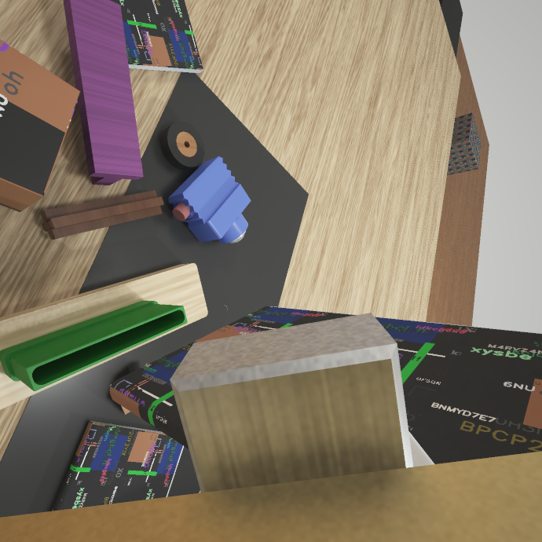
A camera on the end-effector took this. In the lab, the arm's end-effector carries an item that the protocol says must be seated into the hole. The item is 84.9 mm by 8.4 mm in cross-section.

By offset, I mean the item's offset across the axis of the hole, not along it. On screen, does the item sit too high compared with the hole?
Yes

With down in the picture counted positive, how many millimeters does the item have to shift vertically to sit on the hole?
7 mm

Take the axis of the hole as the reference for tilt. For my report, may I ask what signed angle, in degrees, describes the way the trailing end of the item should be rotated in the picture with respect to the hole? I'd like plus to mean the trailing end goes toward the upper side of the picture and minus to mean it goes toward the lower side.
+2°

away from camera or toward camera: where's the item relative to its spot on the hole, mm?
away from camera, 6 mm

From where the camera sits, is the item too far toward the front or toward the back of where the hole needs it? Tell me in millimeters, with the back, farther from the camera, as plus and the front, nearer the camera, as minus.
+6 mm

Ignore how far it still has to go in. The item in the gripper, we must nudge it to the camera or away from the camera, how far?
To the camera, 6 mm.
